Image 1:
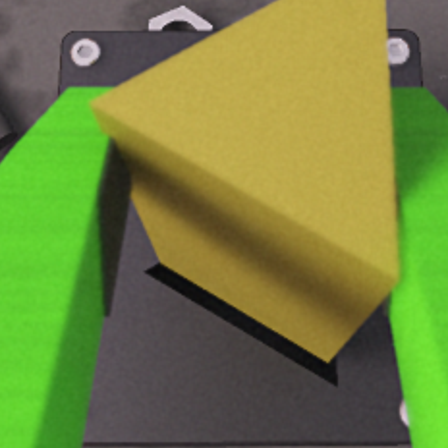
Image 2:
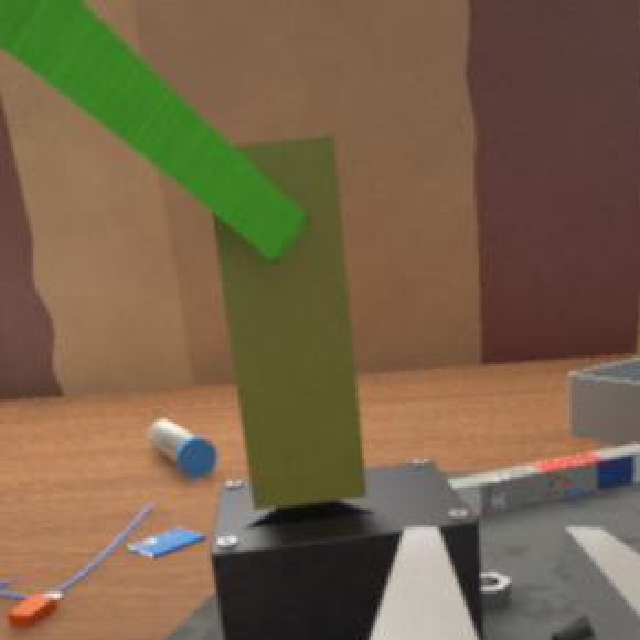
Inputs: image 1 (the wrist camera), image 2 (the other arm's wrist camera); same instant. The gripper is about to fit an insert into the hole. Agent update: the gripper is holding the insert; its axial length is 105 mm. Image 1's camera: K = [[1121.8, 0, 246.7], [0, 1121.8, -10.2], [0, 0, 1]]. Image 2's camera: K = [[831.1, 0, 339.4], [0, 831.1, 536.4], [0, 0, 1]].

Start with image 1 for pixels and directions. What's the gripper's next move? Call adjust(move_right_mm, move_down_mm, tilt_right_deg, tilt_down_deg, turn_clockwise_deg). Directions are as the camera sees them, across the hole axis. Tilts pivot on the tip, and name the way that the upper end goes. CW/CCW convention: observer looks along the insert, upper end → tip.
adjust(0.1, 0.8, 0, 0, 0)

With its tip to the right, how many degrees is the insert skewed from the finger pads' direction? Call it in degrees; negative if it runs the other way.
0.0
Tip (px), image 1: (270, 262)
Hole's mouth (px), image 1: (270, 271)
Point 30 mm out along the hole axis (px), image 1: (273, 244)
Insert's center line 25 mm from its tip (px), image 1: (273, 239)
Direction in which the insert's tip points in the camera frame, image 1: [0.00, 0.38, 0.92]
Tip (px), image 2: (309, 494)
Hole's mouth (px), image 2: (308, 509)
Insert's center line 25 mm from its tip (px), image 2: (300, 419)
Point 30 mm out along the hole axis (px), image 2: (297, 420)
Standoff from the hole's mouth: 5.3 mm
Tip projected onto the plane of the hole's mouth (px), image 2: (310, 509)
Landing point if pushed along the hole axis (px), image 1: (269, 266)

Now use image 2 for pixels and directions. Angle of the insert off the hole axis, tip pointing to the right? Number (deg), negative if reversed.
0.0

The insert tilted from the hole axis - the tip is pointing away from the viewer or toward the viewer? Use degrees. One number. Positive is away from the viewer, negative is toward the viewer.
0.0
